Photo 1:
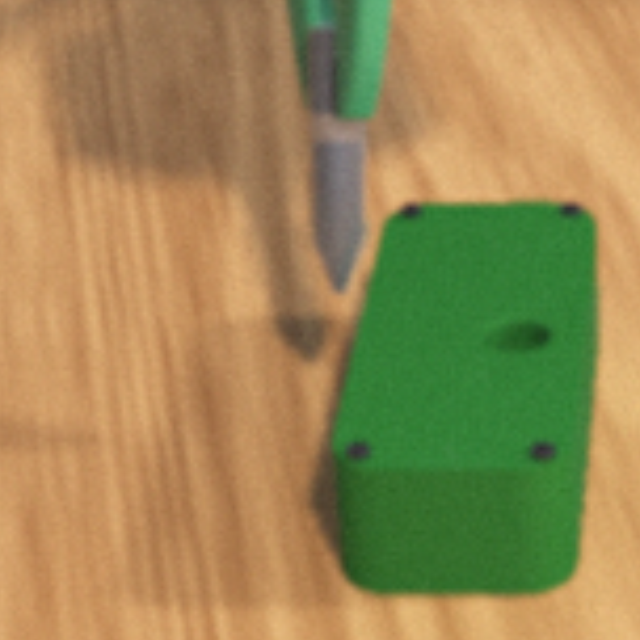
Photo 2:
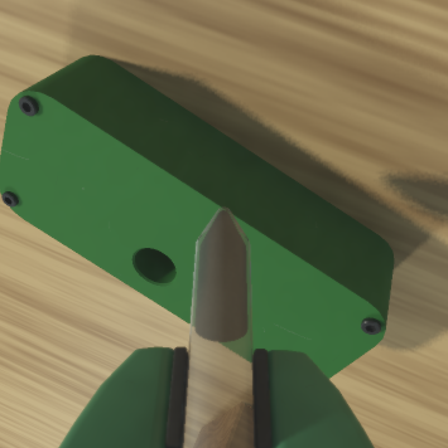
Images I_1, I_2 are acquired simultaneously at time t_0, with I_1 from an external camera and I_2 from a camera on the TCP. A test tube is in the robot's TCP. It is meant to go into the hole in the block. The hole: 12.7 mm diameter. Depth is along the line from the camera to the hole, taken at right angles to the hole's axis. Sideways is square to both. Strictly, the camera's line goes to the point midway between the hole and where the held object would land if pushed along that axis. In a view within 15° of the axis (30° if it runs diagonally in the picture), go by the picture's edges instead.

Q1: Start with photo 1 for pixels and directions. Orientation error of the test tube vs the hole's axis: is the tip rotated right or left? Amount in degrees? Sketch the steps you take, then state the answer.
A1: Tip at (339,293)
30 mm back along its center line: (337,141)
If it were straight, that would be at (329,156)
The difference has a component of 7.2 px right
At about 5.16 px/mm, that's 7.2 / 5.16 = 1.4 mm
Its back end leans asin(1.4 / 30) = 3° that way, so its tip points left
Answer: Left, 3°
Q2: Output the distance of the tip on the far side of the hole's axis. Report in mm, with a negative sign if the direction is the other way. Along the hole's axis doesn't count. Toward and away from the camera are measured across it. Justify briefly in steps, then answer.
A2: Photo 1: tip at (339,293), hole at (516,335)
Photo 2: tip at (223,211), hole at (154,267)
Let g be the gap along the axis, d the offset away from photo 1's camera, and s the offset to the right in photo 1
s ≈ -34.0 mm
In photo 1 it looks 9.7 mm out along the axis: 0.88 g + 0.48 d + 0.01 s = 9.7
In photo 2 it looks 5.5 mm across the axis (right is positive): 0.99 d + 0.17 s = 5.5
Solving: g = 5.2 mm, d = 11.4 mm
Answer: +11.4
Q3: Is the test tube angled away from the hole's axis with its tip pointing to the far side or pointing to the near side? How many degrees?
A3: Near side, 21°
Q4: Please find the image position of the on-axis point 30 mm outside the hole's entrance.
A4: (510,197)
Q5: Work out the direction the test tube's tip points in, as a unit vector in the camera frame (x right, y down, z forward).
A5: [0.01, 1.00, 0.10]
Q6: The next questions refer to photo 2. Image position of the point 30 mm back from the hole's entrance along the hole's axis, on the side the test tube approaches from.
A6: (97,349)
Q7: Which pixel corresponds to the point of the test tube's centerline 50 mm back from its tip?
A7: (218,443)
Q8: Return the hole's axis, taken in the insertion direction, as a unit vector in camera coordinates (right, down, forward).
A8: [0.34, -0.58, 0.74]
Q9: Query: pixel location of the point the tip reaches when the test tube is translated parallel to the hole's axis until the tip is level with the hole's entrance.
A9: (231,198)
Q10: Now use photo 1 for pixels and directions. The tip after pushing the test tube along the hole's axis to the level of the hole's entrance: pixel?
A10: (341,317)
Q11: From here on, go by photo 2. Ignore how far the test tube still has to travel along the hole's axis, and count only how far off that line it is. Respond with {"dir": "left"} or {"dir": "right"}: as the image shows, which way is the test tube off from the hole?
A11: {"dir": "right"}
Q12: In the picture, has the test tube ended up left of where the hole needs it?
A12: No
